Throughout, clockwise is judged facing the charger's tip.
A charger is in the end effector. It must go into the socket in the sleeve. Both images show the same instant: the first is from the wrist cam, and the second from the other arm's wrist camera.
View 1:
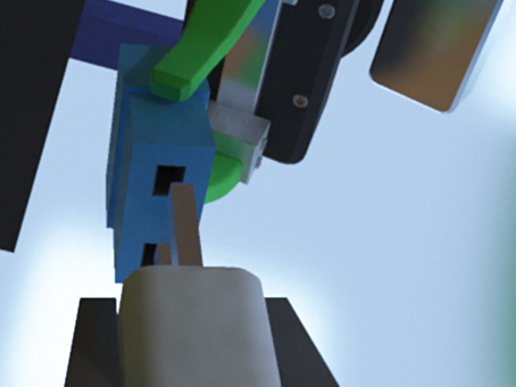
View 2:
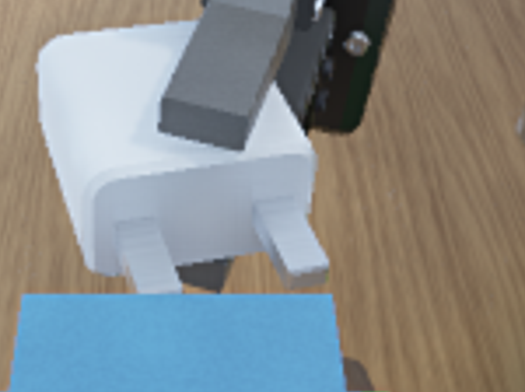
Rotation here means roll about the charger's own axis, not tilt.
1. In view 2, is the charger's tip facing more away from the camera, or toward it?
toward
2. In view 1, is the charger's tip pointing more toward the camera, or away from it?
away
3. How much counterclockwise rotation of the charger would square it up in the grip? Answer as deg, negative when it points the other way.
-2.7
